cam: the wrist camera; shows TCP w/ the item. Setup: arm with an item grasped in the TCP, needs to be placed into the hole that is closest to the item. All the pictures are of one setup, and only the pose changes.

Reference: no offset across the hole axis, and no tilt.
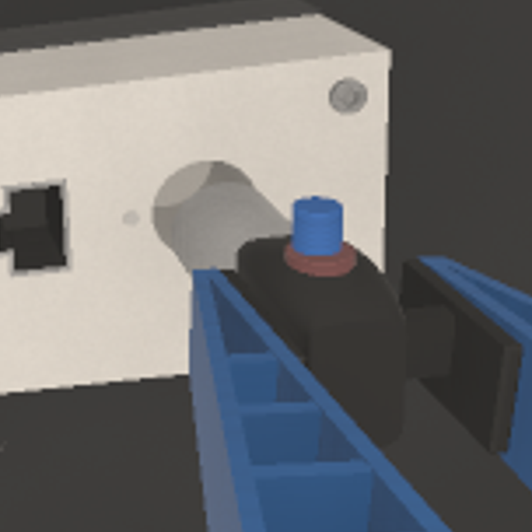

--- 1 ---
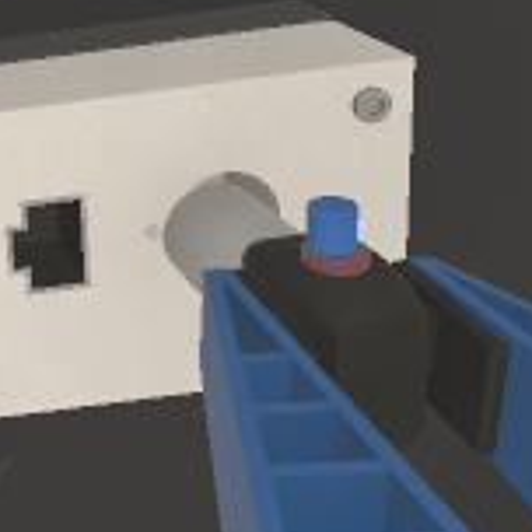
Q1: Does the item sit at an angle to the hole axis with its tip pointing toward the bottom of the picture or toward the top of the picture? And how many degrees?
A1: 0°
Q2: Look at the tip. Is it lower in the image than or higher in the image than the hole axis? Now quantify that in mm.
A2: 0.1 mm lower
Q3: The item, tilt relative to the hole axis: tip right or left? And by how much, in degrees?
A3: 3° left

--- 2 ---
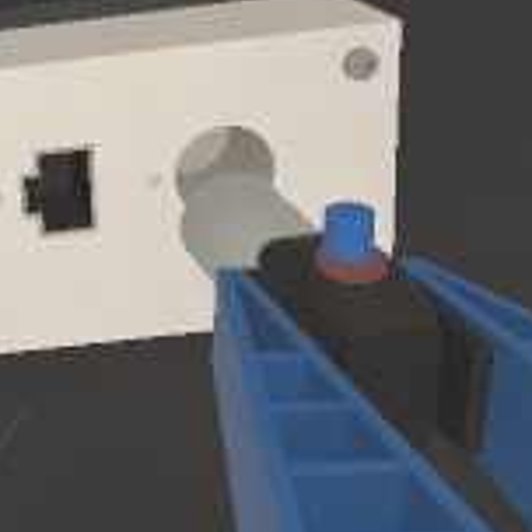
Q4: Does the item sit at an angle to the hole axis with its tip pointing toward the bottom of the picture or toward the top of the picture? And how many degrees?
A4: 3° up
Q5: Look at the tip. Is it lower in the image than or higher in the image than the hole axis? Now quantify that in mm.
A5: 0.5 mm lower
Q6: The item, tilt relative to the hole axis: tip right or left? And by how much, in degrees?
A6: 4° left

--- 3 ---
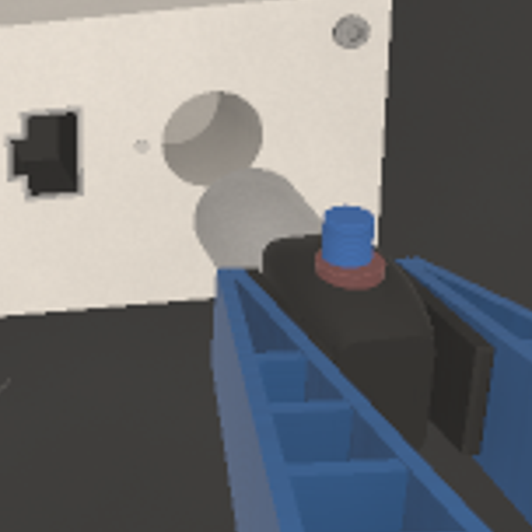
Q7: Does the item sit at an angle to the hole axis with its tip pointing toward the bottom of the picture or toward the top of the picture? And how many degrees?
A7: 5° up
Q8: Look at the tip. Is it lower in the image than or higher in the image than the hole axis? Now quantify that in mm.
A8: 4.5 mm lower
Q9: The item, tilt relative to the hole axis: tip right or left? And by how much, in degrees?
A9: 0°

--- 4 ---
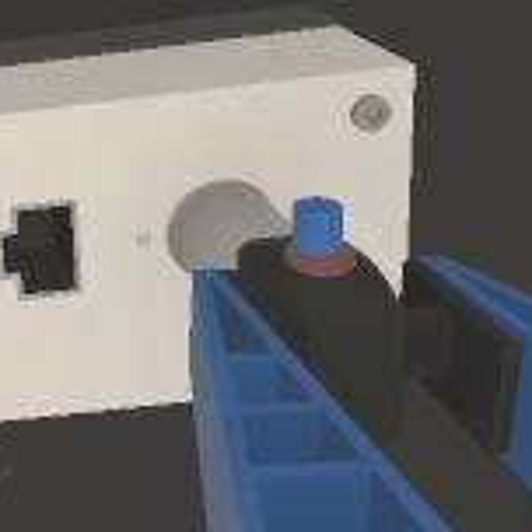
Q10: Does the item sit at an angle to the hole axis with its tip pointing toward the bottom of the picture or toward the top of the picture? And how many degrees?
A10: 0°
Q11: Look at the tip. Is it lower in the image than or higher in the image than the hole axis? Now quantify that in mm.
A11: 0.3 mm higher
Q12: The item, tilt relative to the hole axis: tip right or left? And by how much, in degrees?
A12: 0°
